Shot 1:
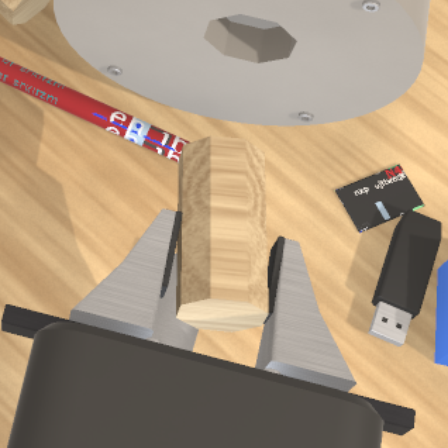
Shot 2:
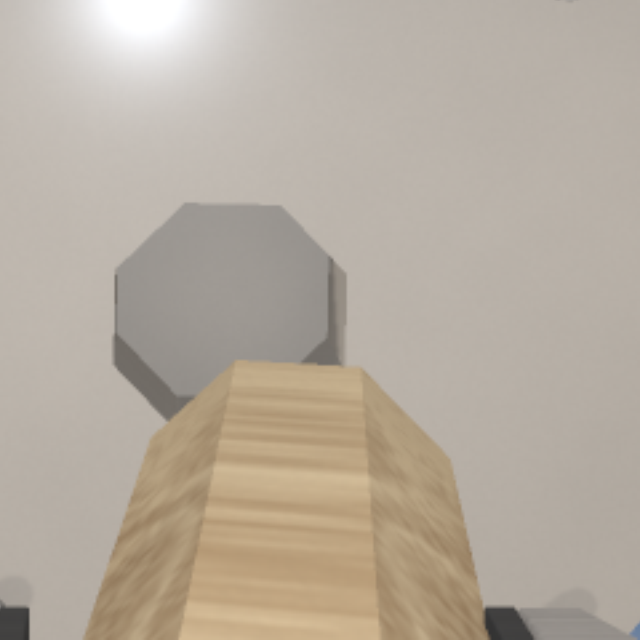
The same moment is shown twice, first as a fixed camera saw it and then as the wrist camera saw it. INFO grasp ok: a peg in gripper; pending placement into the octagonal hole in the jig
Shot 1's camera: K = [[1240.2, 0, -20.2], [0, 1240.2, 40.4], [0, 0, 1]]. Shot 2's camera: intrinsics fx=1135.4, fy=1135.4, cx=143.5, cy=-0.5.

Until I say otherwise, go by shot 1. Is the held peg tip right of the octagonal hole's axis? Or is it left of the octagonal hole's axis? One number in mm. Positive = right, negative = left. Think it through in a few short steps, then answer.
Tip at (221, 156), octagonal hole at (249, 39)
Gap along the axis ≈ 47.5 mm
Pushed straight in, it lands at (244, 33)
Its miss has a component of 6.1 px left
Scale that way ≈ 2.95 px/mm
Offset = 6.1 / 2.95 = 2.1 mm
Final answer: -2.1

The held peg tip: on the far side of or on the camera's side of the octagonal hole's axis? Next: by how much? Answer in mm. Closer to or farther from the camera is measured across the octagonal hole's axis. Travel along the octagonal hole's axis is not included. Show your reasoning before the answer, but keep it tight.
Shot 1: tip at (221, 156), octagonal hole at (249, 39)
Shot 2: tip at (297, 507), octagonal hole at (230, 319)
Let g be the gap along the axis, d the offset away from shot 1's camera, and s the offset to the right in shot 1
s ≈ -2.1 mm
In shot 1 it looks 39.4 mm out along the axis: 0.86 g + 0.5 d = 39.4
In shot 2 it looks 16.9 mm out along the axis: 0.28 g - 0.94 d - 0.16 s = 16.9
Solving: g = 47.8 mm, d = -3.4 mm
Final answer: camera's side, 3.4 mm

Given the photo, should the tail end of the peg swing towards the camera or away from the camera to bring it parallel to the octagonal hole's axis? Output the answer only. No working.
away

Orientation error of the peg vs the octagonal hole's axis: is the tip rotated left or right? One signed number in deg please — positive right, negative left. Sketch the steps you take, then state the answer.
Tip at (221, 156)
50 mm back along its center line: (221, 301)
If it were straight, that would be at (193, 300)
The difference has a component of 27.5 px right
At about 3.32 px/mm, that's 27.5 / 3.32 = 8.3 mm
Its tail end leans asin(8.3 / 50) = 10° that way, so its tip points left
Final answer: -10

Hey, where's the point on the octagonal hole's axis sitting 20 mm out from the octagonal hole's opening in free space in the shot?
(240, 89)

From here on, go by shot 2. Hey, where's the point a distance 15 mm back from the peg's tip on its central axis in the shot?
(291, 610)

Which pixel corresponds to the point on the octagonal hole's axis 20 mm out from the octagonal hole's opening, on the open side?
(243, 370)

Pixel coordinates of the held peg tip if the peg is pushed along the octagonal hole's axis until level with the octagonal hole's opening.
(248, 343)
